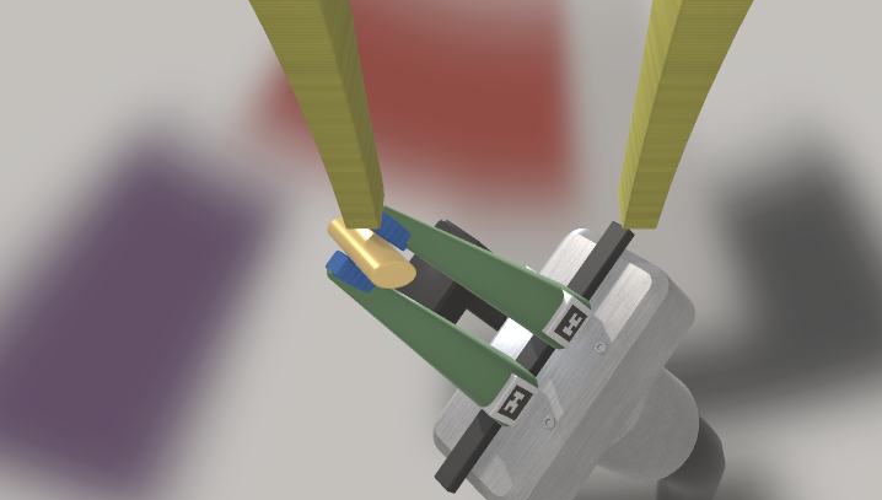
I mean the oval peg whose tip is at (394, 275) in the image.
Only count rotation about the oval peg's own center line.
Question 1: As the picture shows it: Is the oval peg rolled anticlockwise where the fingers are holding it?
Yes
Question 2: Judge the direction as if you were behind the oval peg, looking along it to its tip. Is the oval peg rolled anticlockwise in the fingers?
No
